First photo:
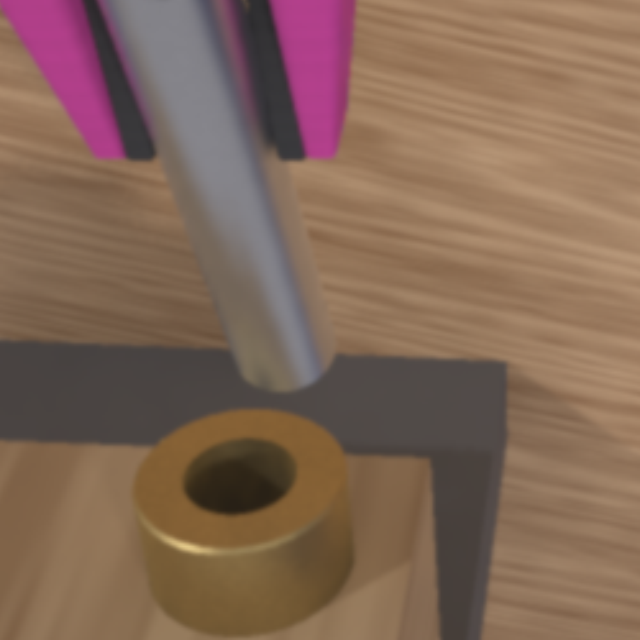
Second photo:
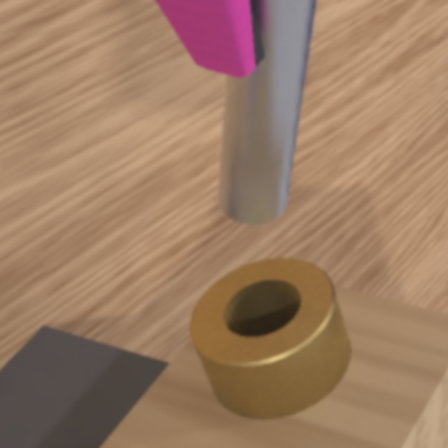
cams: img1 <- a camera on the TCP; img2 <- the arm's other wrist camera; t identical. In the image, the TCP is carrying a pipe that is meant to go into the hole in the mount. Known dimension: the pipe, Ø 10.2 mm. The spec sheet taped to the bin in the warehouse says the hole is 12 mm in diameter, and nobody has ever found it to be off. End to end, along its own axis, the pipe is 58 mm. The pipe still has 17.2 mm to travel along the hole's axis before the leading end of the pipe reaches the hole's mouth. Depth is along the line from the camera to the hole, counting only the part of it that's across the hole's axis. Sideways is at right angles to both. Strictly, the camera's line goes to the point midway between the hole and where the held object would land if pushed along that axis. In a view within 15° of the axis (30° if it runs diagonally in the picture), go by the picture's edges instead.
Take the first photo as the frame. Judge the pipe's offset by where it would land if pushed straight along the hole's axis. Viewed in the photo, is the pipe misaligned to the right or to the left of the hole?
Right

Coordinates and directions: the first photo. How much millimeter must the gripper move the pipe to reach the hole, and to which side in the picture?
6.2 mm to the left

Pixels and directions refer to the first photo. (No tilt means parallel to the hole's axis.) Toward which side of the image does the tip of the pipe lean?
Right

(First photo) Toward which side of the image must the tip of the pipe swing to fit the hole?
Left

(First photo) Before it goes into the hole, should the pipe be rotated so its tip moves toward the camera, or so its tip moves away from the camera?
It should be rotated so its tip moves toward the camera.

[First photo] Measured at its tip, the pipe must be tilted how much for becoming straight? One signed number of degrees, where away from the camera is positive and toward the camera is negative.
-20°
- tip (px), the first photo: [285, 347]
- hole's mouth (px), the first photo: [240, 475]
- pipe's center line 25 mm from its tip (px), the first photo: [239, 206]
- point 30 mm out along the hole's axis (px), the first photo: [207, 246]
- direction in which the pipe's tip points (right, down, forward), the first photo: [-0.03, 0.54, 0.84]
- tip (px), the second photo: [253, 197]
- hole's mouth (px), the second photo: [262, 307]
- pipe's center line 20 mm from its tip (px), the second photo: [263, 105]
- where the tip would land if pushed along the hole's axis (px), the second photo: [279, 278]
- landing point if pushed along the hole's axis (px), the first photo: [299, 472]

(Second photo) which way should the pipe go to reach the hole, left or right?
left
